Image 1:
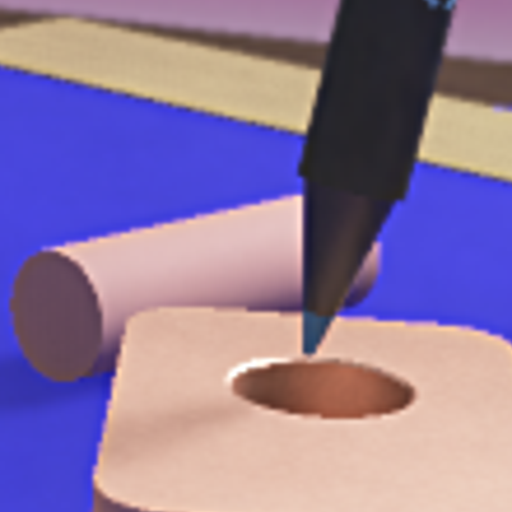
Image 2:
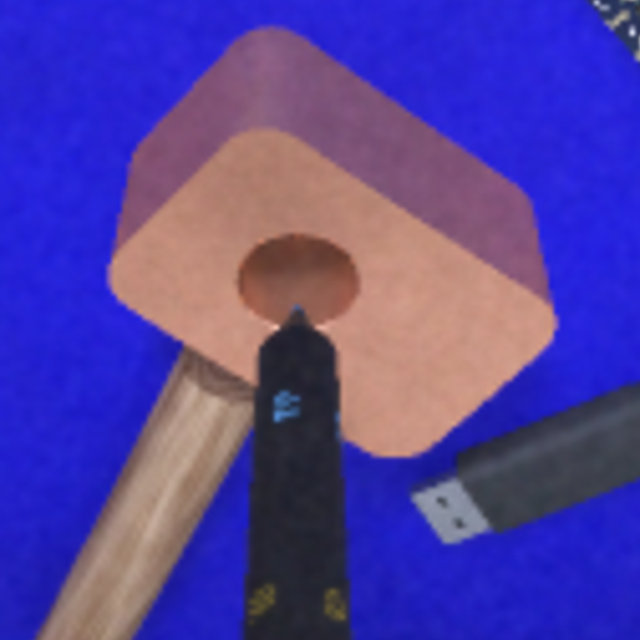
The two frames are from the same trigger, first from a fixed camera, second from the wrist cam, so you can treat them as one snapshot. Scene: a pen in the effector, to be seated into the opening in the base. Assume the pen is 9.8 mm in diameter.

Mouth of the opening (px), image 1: x=321, y=386
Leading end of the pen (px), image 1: x=308, y=355
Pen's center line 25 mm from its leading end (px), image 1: x=379, y=75
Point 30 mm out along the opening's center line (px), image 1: x=345, y=49
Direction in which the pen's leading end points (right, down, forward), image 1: [-0.24, 0.97, 0.05]
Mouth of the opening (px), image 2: x=298, y=284
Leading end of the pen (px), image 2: x=297, y=308
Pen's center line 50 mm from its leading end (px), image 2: x=297, y=511
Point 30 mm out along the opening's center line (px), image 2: x=294, y=434
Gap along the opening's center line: 3 mm
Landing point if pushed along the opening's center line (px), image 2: x=298, y=294
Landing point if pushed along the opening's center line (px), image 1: x=305, y=389
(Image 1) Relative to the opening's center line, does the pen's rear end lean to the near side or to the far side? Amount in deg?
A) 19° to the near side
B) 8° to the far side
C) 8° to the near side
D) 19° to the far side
B
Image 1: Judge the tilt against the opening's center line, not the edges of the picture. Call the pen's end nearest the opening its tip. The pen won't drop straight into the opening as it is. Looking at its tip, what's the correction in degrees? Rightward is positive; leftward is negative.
+10°
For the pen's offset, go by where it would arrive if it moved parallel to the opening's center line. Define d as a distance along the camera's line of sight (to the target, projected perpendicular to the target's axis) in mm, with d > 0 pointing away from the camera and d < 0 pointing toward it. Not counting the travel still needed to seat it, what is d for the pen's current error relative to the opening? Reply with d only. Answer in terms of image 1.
-1
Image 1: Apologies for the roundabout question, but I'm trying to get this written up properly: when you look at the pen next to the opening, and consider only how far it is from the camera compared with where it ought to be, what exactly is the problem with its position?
It's too close to the camera
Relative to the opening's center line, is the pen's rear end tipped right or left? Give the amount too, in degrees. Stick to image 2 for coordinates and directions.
Right, 1°
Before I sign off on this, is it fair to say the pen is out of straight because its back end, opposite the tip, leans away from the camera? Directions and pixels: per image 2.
No
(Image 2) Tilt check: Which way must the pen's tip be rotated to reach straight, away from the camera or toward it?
The tip must be rotated 13° toward the camera.
